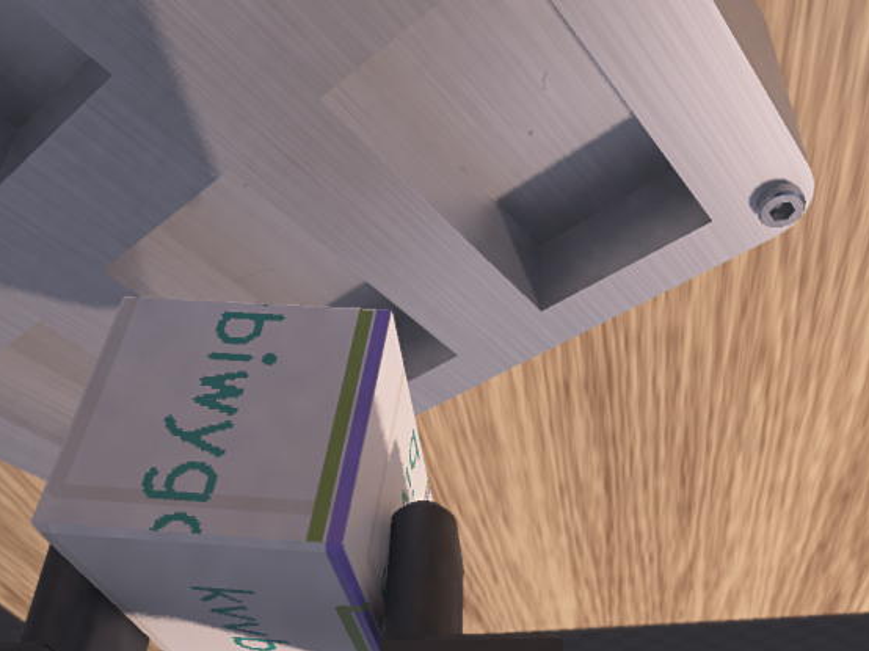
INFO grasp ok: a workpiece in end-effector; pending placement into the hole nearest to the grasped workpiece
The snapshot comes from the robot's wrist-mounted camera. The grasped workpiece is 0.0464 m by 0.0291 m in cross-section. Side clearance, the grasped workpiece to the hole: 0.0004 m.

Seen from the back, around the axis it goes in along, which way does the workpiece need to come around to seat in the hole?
Counterclockwise
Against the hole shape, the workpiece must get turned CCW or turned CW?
CCW
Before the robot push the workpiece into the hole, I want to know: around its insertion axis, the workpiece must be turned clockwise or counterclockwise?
Counterclockwise
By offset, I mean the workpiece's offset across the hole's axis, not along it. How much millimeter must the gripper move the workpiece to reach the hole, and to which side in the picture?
5 mm to the left
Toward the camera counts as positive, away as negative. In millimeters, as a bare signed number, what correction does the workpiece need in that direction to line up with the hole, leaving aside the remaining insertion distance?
-15
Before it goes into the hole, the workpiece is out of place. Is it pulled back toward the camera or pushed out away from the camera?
Pulled back
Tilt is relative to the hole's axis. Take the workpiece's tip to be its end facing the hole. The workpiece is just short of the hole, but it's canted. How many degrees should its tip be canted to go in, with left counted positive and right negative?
+5°
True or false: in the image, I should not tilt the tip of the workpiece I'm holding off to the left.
False
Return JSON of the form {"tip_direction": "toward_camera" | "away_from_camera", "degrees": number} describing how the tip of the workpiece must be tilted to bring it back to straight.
{"tip_direction": "away_from_camera", "degrees": 4}
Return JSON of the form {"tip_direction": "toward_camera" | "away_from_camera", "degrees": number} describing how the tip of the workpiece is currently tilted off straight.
{"tip_direction": "toward_camera", "degrees": 4}
